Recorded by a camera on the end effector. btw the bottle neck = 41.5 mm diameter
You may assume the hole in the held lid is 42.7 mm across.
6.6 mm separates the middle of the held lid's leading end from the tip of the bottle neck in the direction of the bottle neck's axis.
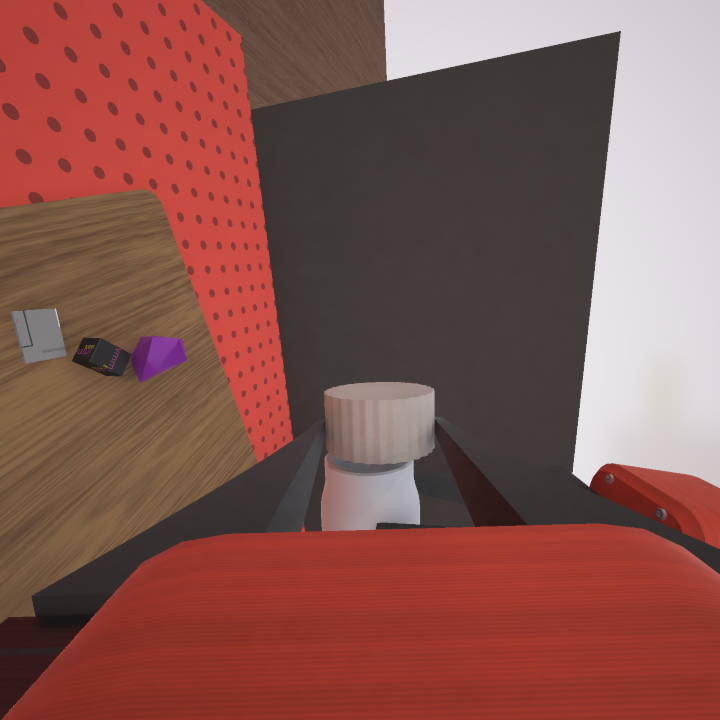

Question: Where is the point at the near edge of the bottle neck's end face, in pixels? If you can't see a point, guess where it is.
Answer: (368, 473)
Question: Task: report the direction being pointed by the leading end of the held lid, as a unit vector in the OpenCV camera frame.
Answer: [0.03, 0.99, 0.11]
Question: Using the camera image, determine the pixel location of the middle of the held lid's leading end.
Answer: (380, 444)
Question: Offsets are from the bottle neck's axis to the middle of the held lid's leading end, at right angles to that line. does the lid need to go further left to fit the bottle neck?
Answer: yes
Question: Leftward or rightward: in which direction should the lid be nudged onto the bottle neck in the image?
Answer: Leftward
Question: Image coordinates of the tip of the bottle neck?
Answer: (368, 455)
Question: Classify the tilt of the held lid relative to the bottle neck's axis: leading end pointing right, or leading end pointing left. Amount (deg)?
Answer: 0°
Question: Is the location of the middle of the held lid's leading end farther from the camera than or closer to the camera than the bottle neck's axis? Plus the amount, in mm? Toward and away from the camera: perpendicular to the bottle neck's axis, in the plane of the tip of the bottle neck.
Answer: closer, 5 mm
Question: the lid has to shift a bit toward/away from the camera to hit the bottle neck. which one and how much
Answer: away, 5 mm
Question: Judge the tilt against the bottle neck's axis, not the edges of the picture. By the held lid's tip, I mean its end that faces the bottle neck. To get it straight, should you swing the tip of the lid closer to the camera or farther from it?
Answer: farther
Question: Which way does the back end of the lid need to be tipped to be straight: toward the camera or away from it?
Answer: The back end needs to be tipped toward the camera.
